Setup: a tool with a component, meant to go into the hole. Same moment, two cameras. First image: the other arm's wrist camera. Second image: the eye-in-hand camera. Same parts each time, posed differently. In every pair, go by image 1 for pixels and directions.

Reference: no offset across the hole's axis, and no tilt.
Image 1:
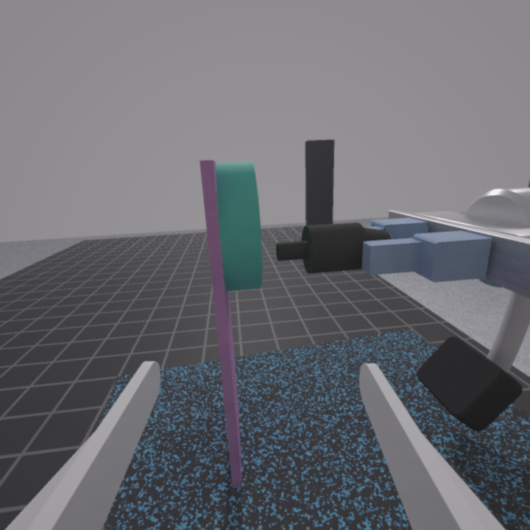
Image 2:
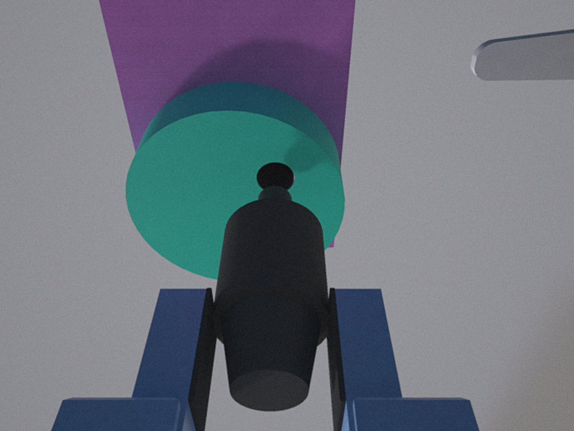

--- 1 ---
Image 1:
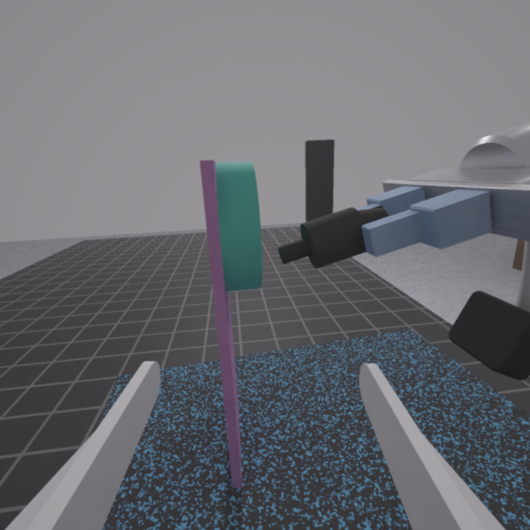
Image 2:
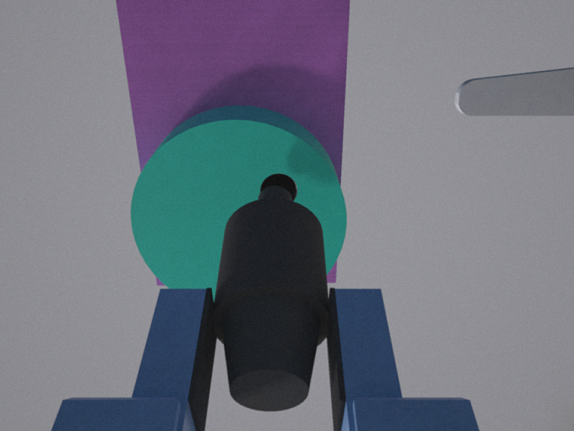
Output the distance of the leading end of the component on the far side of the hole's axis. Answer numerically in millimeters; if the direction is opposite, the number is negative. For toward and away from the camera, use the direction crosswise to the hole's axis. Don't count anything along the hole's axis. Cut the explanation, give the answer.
2

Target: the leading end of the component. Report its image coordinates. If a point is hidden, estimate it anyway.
x=280, y=255

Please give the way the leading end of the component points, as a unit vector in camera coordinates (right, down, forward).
[-0.95, 0.32, -0.04]

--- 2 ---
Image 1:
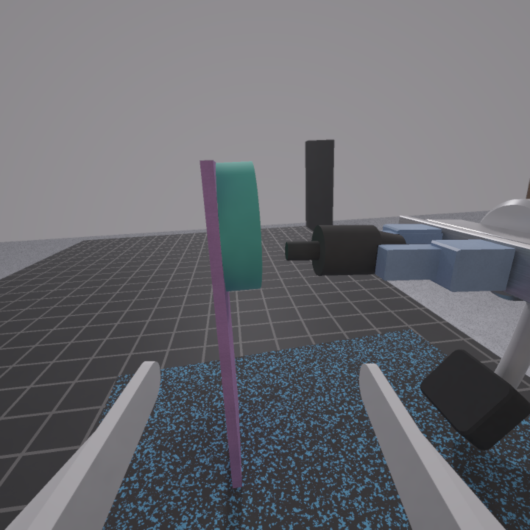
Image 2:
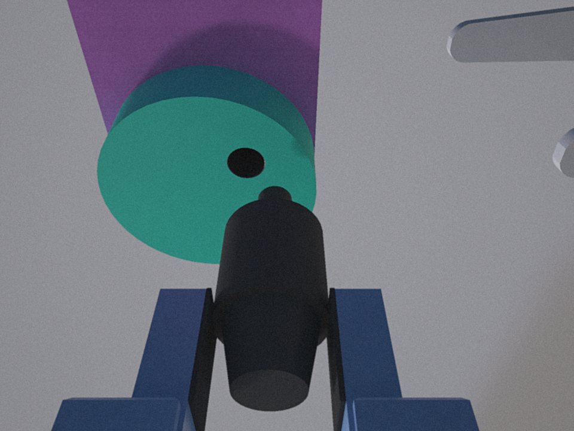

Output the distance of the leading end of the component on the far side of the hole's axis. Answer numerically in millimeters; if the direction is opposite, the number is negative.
-10

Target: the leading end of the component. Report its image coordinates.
x=286, y=251

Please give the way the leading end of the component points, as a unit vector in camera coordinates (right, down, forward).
[-0.99, 0.02, -0.11]

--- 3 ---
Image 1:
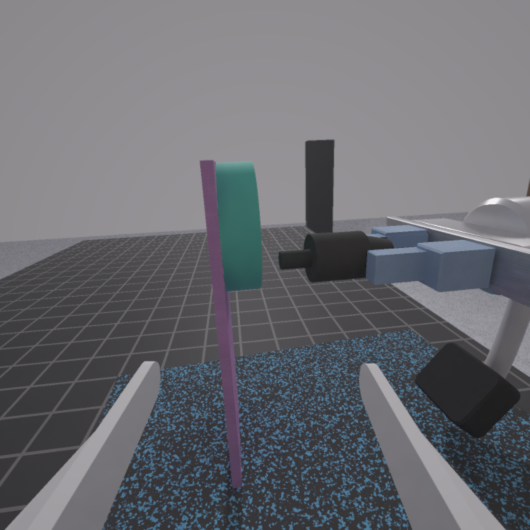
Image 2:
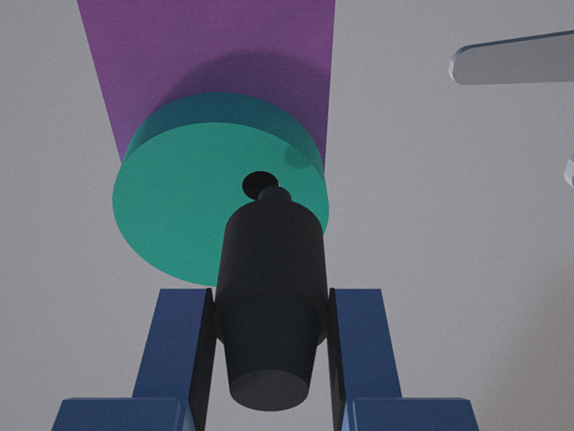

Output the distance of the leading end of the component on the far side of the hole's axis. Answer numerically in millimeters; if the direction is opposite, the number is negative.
-3

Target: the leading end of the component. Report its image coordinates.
x=280, y=260

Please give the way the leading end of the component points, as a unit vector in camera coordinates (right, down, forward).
[-0.99, 0.08, -0.13]

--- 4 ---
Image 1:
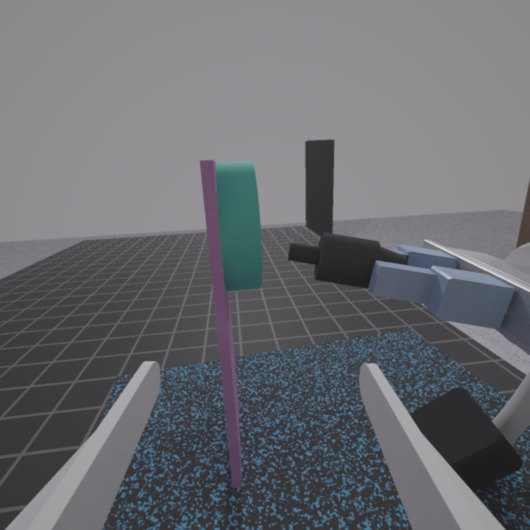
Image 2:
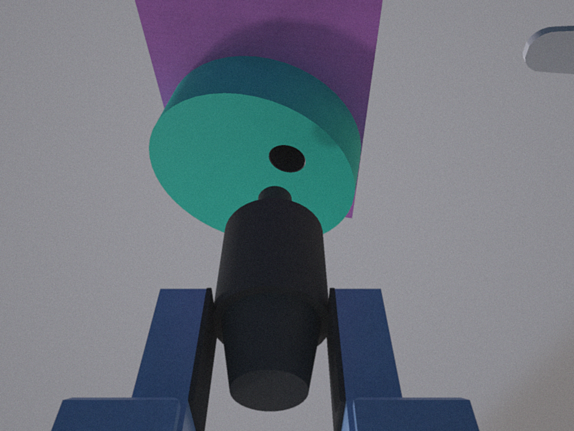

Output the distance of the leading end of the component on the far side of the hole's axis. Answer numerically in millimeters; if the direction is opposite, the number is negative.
0

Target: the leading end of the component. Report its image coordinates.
x=289, y=251

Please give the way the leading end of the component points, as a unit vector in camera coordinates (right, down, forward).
[-0.99, -0.17, 0.04]
